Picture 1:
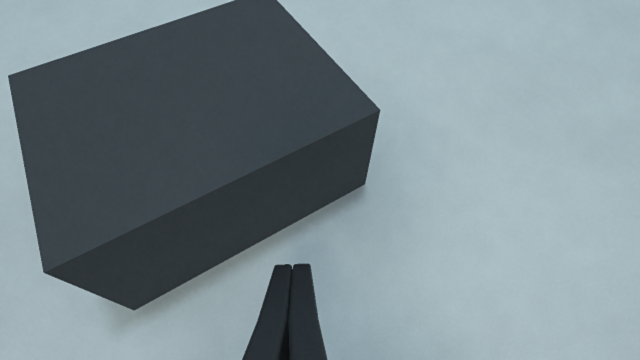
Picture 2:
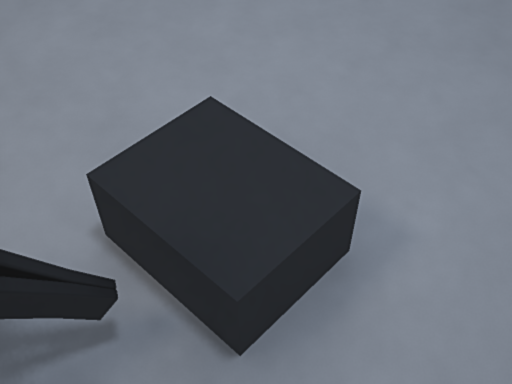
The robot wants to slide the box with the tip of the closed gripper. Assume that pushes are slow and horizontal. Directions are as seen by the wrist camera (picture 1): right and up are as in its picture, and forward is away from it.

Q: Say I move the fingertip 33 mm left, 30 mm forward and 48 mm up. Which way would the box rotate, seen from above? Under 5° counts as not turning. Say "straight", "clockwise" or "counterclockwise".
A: straight

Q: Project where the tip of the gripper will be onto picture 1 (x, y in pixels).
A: (219, 152)

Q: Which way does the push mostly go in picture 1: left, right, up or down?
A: up

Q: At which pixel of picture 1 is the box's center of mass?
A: (206, 136)
